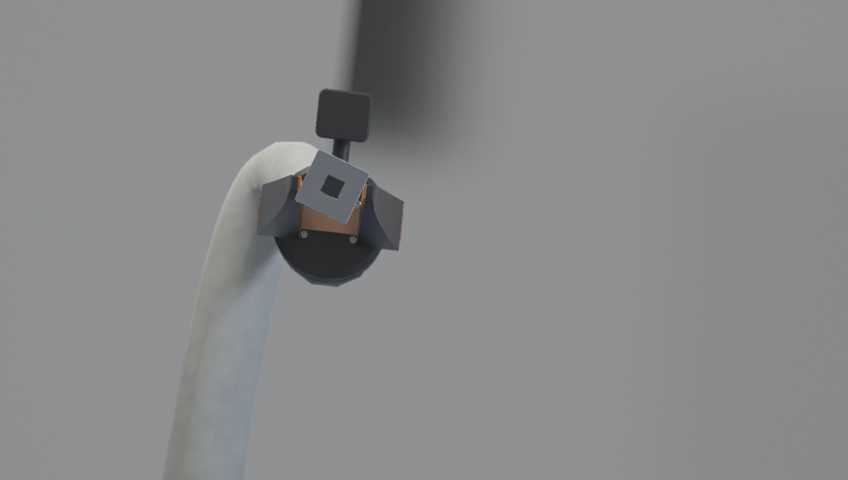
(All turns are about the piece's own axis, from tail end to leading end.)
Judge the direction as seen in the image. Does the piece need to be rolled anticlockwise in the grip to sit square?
Yes
